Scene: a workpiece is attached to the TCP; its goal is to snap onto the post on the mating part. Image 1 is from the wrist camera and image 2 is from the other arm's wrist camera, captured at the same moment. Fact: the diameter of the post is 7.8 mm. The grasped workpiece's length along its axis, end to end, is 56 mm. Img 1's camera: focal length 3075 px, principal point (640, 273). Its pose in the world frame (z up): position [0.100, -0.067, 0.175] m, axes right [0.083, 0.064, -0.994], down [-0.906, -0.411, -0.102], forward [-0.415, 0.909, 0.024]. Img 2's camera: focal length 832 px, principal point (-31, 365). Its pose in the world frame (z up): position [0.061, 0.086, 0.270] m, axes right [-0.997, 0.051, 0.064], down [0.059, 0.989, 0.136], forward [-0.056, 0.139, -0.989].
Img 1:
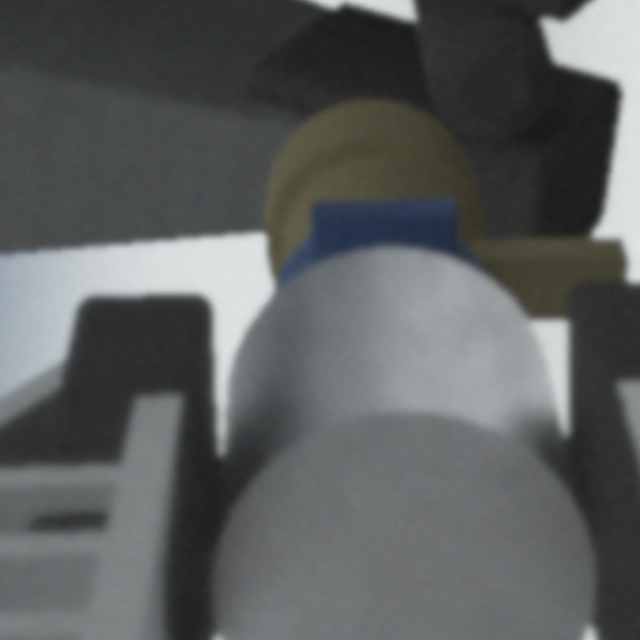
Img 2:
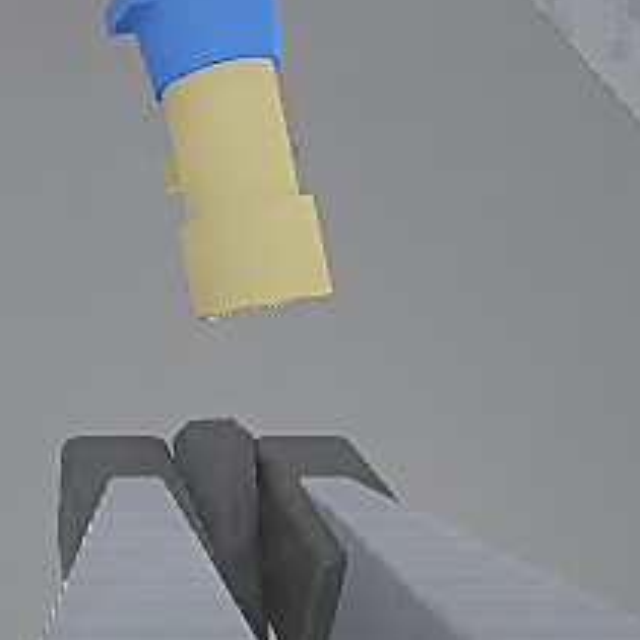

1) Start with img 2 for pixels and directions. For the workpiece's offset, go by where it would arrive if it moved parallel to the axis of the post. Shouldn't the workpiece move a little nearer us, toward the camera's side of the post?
No

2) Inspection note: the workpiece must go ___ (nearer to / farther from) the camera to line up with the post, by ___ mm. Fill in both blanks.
Farther from, 6.3 mm

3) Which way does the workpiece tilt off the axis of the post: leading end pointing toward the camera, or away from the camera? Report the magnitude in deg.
Away, 5.0°
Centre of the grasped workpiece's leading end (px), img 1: (371, 200)
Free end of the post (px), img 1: (495, 89)
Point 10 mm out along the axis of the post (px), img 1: (512, 154)
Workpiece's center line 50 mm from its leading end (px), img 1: (400, 530)
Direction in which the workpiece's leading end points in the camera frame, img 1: [-0.11, -0.30, 0.95]
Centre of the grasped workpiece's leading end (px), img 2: (262, 307)
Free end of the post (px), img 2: (210, 419)
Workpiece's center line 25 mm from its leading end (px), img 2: (208, 42)
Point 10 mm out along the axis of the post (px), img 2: (202, 320)
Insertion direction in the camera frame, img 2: [0.06, 1.00, -0.06]
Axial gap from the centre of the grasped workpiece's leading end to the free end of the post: 10.1 mm
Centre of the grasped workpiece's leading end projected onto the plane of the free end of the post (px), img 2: (272, 417)
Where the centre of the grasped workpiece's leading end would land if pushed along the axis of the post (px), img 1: (361, 132)

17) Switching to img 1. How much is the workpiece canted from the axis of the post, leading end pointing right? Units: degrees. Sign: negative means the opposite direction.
0.5
